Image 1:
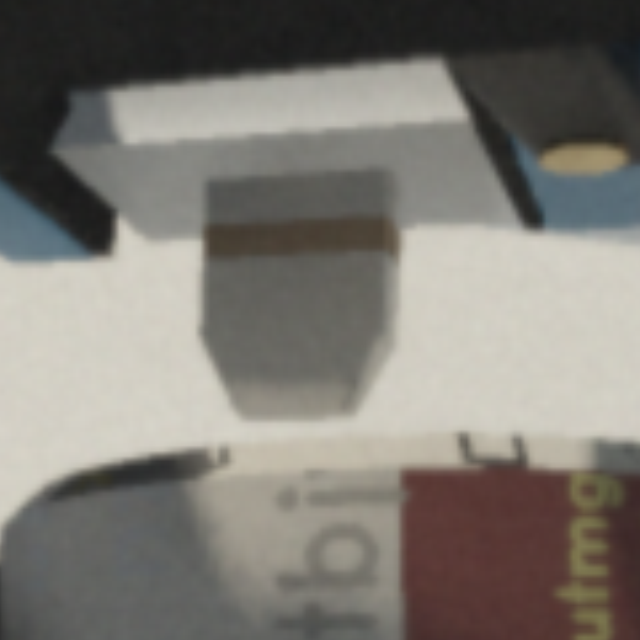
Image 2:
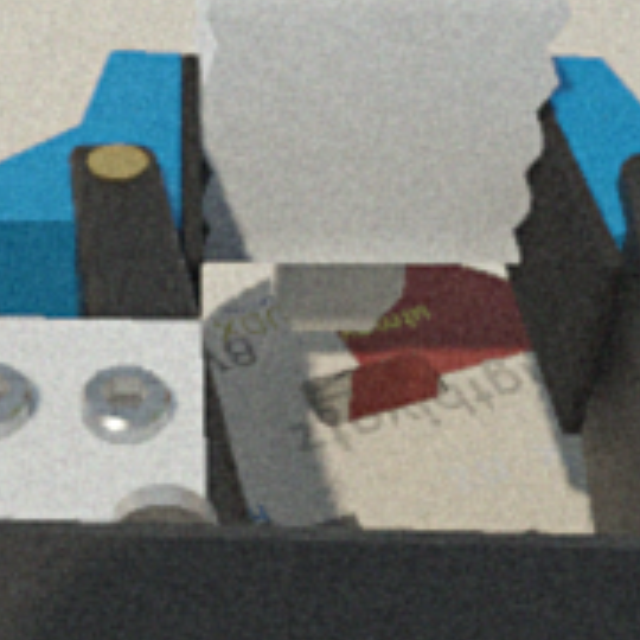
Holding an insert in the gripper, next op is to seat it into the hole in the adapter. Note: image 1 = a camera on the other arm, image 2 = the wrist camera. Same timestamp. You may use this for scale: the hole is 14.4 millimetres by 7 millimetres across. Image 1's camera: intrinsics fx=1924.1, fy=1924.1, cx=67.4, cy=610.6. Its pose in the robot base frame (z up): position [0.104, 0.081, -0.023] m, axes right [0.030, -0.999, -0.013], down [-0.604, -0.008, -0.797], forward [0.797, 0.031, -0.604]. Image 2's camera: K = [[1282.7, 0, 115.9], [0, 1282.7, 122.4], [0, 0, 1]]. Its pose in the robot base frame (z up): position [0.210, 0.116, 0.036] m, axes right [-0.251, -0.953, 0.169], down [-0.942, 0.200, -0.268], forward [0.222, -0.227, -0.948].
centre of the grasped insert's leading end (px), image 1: (294, 415)
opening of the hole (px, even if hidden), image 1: (352, 510)
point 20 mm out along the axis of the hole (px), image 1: (351, 206)
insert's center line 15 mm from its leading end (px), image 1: (303, 196)
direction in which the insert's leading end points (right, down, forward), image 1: [-0.05, 0.99, -0.10]
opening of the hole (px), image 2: (373, 388)
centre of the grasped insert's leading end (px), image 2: (330, 320)
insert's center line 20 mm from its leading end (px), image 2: (347, 158)
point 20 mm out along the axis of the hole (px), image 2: (386, 235)
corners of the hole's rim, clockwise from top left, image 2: (295, 382), (420, 349), (453, 393), (324, 429)
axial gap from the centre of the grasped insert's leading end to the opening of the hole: 0.70 cm
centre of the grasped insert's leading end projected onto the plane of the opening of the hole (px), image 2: (327, 370)
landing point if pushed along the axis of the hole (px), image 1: (294, 519)

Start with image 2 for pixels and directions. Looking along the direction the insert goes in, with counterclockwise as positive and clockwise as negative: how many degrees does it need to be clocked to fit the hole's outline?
18°

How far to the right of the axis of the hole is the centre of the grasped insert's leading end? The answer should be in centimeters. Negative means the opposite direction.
-0.49

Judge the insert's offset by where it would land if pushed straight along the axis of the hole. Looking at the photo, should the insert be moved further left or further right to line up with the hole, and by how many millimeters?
Further right, 4.9 mm

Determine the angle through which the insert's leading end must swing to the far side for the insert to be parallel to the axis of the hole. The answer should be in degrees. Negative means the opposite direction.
1

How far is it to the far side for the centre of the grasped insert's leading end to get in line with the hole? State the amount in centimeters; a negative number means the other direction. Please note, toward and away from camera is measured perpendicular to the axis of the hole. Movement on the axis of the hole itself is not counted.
-0.19

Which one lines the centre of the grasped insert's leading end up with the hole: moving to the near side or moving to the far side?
near side

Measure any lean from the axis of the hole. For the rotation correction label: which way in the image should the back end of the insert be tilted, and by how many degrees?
Left, 2°

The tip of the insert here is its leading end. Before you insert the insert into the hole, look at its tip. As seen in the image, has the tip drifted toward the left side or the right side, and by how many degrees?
The left side, 2 degrees
